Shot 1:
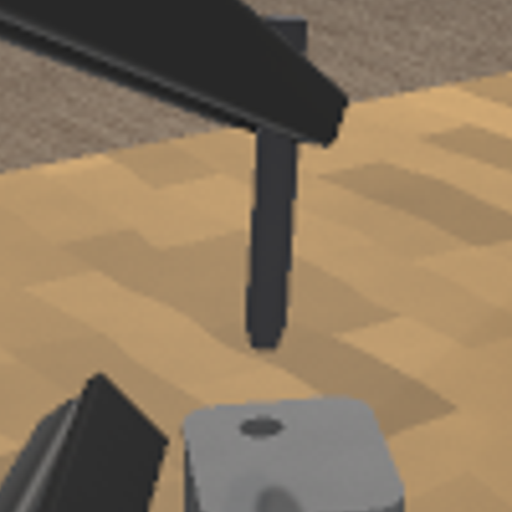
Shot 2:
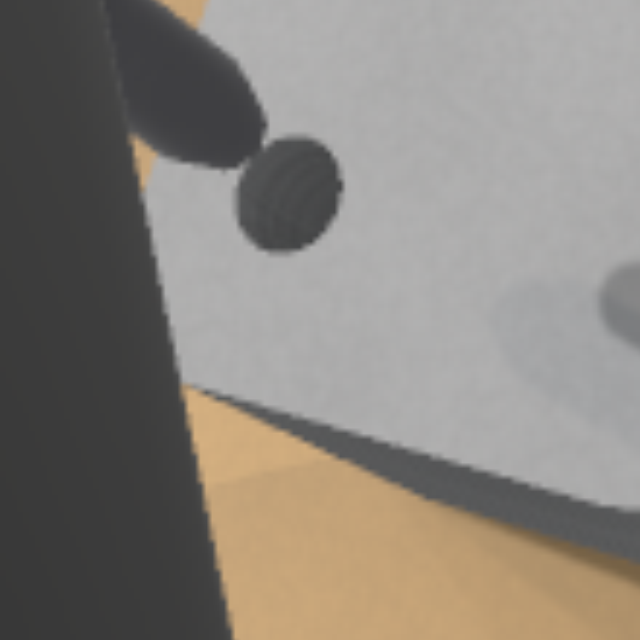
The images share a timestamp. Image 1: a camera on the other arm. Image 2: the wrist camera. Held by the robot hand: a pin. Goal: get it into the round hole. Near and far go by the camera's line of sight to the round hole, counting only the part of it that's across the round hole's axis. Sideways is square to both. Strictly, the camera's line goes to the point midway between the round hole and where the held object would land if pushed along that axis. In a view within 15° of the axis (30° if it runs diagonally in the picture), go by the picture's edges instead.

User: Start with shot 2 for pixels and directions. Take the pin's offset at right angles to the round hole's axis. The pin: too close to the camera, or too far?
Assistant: Too close
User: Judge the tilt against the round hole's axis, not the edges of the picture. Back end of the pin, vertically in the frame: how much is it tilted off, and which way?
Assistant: 4°, up
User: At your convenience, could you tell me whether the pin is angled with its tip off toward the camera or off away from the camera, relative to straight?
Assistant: Toward
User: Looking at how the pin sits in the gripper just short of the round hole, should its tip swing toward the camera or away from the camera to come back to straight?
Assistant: Its tip should swing 7° away from the camera.
